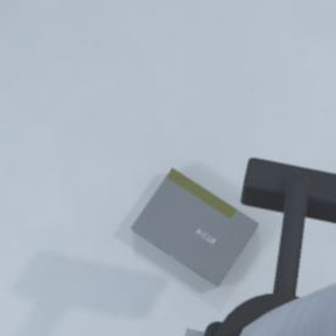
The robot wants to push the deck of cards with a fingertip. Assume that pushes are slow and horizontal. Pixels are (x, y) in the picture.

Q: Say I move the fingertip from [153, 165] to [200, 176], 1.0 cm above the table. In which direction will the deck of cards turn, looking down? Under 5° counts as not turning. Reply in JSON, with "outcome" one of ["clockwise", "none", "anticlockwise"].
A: {"outcome": "clockwise"}
